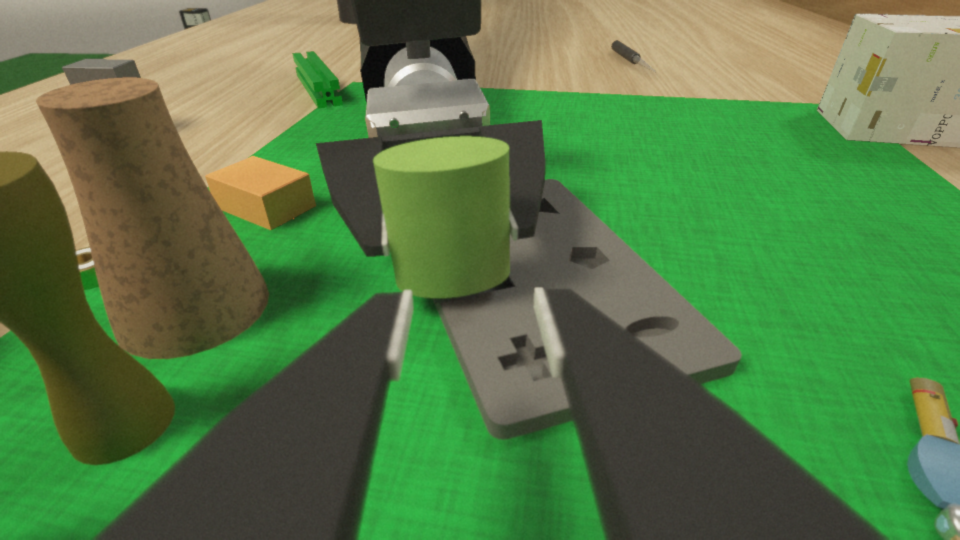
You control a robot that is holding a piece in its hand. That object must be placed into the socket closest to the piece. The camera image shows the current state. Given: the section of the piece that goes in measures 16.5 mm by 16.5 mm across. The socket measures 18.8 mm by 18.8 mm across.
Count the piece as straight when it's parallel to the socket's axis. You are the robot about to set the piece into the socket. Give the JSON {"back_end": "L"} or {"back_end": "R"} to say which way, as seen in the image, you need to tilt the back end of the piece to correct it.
{"back_end": "R"}
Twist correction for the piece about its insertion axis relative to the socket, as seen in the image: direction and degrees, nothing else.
counterclockwise 10°
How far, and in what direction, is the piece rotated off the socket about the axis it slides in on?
10 degrees clockwise
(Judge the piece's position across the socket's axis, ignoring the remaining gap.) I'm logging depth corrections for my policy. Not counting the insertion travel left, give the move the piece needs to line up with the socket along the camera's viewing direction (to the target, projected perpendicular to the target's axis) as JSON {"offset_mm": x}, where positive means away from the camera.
{"offset_mm": 7.5}
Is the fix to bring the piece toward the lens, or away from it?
Away from the lens, 7.5 mm.
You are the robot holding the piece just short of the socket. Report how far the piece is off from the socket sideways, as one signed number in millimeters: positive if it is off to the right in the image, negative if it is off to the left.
-11.6 mm
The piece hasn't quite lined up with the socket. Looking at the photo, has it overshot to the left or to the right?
It has overshot to the left.
